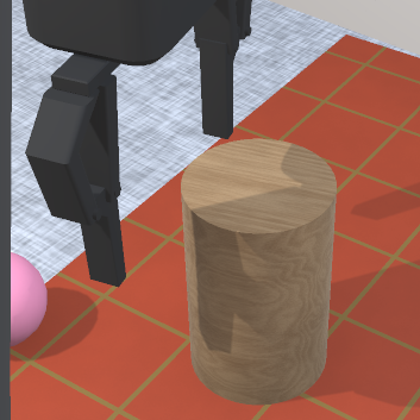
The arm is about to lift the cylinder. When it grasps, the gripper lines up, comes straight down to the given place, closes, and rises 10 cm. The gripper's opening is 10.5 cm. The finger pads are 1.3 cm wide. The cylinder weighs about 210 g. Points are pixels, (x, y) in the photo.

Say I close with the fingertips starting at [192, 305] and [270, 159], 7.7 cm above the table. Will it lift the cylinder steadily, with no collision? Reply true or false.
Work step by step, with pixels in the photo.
Way in: clear.
The fingers overlap it by 2.6 cm from their tips.
Width at the pads: 6.4 cm
Once gripped, the pads press on it about 5° from head-on.
Weight: about 210 g
Center of mass: [258, 274], 1.1 cm horizontally from the middle of where it's gripped
The pads can hold that.
Answer: true
